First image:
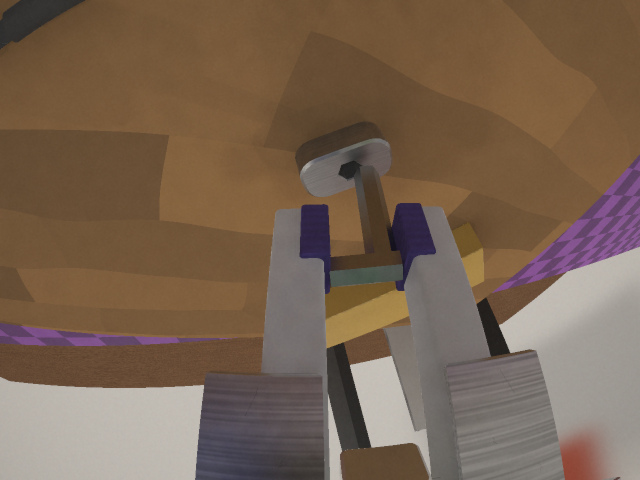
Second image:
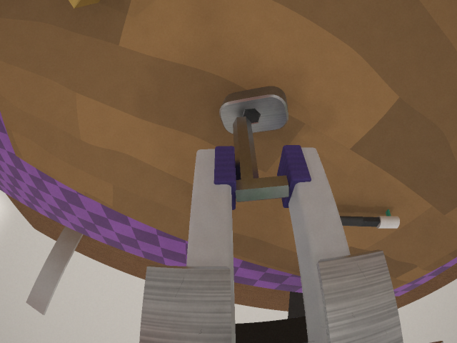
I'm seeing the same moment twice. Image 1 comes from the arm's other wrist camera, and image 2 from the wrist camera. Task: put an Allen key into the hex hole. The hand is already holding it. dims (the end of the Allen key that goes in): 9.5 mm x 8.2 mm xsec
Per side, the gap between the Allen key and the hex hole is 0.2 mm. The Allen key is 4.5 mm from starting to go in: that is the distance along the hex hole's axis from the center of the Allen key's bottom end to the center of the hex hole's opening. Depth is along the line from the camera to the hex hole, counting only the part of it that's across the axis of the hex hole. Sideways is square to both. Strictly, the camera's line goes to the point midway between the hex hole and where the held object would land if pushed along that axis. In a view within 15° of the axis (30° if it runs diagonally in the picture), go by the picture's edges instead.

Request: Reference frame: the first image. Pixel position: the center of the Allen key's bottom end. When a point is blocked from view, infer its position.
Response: (366, 173)
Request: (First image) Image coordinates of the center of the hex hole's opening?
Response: (350, 170)
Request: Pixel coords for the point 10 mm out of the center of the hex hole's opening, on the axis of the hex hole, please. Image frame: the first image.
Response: (358, 188)
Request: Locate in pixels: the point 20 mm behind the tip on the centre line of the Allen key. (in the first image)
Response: (373, 210)
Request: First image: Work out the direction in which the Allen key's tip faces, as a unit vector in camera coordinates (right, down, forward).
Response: [-0.02, -0.76, 0.65]
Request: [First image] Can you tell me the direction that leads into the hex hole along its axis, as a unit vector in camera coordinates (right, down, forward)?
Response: [-0.21, -0.79, 0.57]
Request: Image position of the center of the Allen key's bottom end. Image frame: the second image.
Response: (241, 122)
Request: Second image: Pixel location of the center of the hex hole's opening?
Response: (251, 116)
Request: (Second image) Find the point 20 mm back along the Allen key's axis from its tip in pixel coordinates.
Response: (244, 148)
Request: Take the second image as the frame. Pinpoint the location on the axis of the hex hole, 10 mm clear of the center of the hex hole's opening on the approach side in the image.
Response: (249, 126)
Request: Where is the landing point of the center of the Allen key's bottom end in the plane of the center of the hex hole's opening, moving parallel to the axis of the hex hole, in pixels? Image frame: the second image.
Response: (242, 118)
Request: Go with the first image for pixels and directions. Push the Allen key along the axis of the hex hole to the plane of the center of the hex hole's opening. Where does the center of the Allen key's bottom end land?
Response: (362, 166)
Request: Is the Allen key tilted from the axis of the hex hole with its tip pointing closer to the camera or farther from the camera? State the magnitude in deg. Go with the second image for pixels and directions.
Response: 3.3 degrees closer
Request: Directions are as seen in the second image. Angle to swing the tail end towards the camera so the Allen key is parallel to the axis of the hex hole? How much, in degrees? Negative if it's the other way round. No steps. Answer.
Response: 3.3
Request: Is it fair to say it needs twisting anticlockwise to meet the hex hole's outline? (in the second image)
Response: Yes
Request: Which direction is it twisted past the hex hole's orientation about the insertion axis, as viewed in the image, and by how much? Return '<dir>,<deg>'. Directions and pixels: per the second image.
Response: clockwise,10.4
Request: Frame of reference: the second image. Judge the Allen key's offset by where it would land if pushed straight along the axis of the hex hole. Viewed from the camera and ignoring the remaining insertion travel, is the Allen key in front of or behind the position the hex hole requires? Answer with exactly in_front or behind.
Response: behind
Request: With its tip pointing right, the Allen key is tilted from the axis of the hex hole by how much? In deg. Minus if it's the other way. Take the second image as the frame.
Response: -11.9
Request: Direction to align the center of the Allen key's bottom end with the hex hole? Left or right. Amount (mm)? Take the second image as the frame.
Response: 4.3 mm right
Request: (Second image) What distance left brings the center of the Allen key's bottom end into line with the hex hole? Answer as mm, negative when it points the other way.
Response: -4.3
